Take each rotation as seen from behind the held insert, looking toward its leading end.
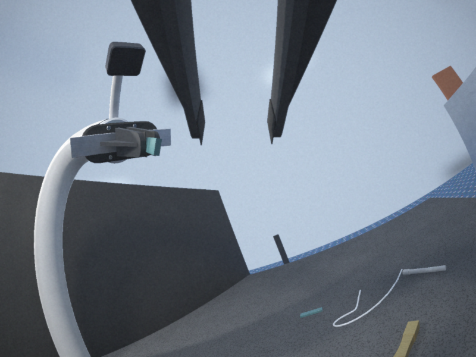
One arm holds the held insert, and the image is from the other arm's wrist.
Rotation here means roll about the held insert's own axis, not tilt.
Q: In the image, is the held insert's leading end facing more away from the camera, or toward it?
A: toward
